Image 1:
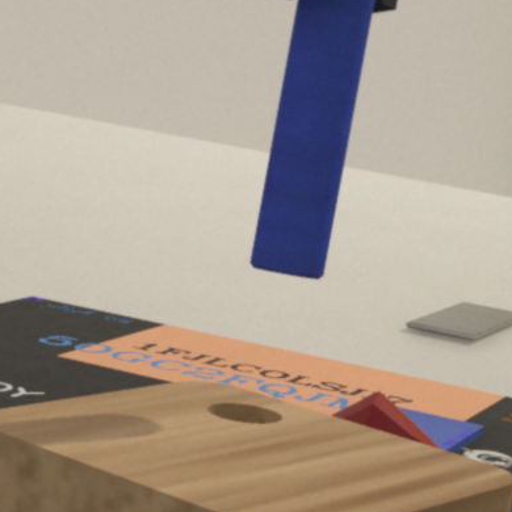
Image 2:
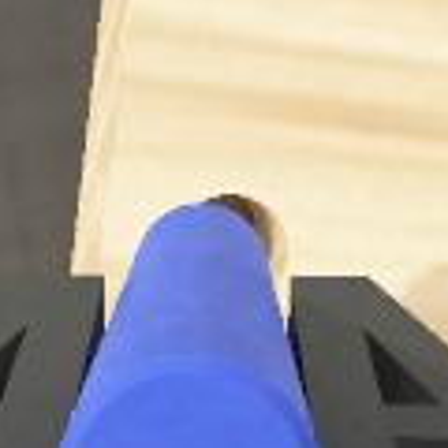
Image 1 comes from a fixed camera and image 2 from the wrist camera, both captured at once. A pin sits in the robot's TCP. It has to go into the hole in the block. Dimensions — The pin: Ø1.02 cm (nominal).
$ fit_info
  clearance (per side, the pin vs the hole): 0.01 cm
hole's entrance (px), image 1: [244, 413]
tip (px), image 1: [285, 273]
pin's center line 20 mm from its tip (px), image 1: [312, 128]
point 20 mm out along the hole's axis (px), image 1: [263, 269]
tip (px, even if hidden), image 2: [201, 268]
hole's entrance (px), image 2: [229, 252]
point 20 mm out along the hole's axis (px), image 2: [267, 277]
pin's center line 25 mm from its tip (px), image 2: [198, 316]
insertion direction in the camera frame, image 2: [-0.14, -0.06, 0.99]
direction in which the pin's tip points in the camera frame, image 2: [-0.01, -0.07, 1.00]
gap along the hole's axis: 19 mm
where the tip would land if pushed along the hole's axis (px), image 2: [173, 245]
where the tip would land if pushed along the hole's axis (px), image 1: [268, 409]

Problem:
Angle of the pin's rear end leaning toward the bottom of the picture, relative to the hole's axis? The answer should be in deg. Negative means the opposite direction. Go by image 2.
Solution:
1

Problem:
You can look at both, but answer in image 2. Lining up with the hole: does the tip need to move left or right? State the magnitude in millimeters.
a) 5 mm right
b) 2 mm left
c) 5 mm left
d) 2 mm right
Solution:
a

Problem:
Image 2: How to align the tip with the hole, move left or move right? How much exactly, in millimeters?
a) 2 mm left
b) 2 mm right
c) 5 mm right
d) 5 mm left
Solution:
c

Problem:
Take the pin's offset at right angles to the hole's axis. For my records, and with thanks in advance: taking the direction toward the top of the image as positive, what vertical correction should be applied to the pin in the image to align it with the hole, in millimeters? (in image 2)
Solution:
-1 mm

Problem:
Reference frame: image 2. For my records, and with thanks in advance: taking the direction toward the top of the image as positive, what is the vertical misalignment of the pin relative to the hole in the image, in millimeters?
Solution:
+1 mm

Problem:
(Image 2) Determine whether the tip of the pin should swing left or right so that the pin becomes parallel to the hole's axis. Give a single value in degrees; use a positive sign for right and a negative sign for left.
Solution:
-8

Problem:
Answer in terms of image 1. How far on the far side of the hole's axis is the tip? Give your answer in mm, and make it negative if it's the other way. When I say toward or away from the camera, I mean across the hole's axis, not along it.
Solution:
4
